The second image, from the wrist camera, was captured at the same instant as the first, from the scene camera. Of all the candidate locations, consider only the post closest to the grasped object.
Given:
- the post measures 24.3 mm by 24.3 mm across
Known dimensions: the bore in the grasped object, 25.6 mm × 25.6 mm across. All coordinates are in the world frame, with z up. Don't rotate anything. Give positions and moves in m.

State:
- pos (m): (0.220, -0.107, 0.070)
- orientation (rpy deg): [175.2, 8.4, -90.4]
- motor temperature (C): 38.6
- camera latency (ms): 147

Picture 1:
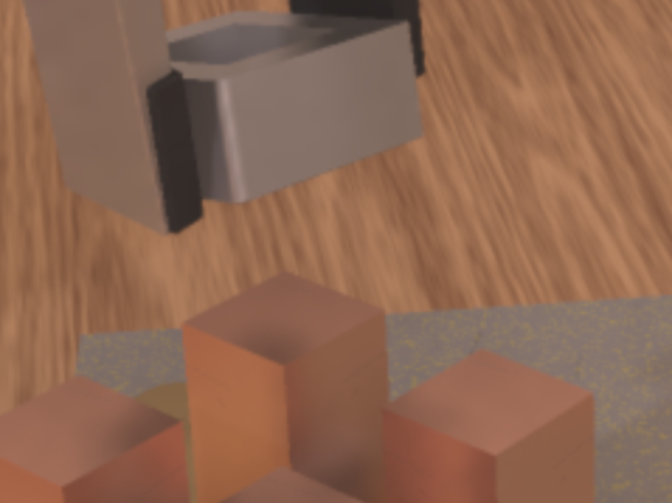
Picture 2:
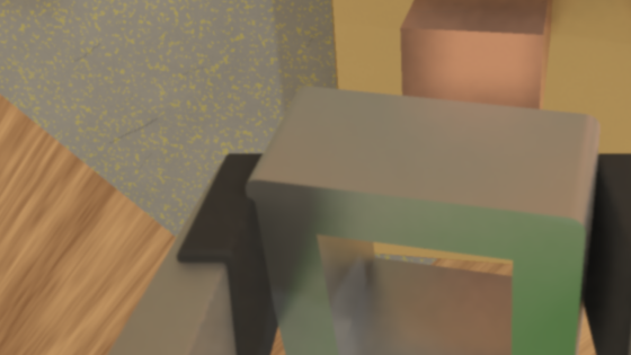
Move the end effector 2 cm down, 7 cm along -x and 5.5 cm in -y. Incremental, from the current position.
(-0.070, -0.055, -0.020)
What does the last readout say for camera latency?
147 ms
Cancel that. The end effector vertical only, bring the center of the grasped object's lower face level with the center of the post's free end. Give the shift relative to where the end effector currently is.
(0.000, 0.000, -0.028)
